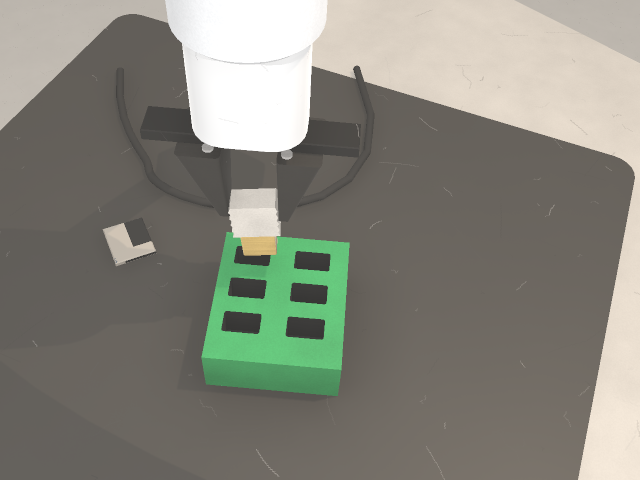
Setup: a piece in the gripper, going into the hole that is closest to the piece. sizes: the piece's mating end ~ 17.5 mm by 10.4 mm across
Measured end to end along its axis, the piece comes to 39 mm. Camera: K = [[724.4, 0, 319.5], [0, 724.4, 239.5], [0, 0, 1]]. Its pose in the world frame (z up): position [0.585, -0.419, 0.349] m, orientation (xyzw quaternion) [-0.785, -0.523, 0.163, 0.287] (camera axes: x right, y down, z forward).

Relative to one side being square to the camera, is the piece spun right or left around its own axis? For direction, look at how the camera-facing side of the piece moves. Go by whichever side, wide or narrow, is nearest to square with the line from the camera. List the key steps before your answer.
Across its lower end, its midline runs from [245, 248] to [276, 247]
Square to the camera, that would run from [245, 250] to [276, 245]
So it's rolled about 10° left
So: left
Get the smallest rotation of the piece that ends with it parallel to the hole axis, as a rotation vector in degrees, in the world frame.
[-4, 2, 0]
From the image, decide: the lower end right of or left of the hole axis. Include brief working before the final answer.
Lower end at [260, 247], hole at [252, 255]
Gap along the axis ≈ 6.4 mm
Pushed straight in, it lands at [261, 255]
Its miss has a component of 8.2 px right
Scale that way ≈ 1.87 px/mm
Offset = 8.2 / 1.87 = 4.4 mm
So: right
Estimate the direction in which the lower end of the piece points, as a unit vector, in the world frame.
[0.04, 0.07, -1.00]
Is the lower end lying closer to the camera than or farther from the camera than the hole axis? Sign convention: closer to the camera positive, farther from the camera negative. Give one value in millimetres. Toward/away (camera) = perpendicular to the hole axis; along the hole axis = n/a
-0.2
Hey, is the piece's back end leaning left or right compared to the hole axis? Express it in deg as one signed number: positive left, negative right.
5
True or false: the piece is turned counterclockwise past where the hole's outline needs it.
True
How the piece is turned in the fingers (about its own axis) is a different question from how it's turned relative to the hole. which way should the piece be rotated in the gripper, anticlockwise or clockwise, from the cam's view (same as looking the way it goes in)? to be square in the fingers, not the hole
clockwise
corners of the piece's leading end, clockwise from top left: [245, 241], [276, 240], [276, 254], [244, 255]
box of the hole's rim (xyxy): [233, 245, 271, 266]
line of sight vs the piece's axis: 39 degrees
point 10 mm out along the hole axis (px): [252, 244]
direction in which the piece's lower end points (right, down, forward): [0.04, 0.63, 0.78]
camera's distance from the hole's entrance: 39.1 cm
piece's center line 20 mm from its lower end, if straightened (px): [260, 223]
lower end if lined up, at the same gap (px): [252, 248]
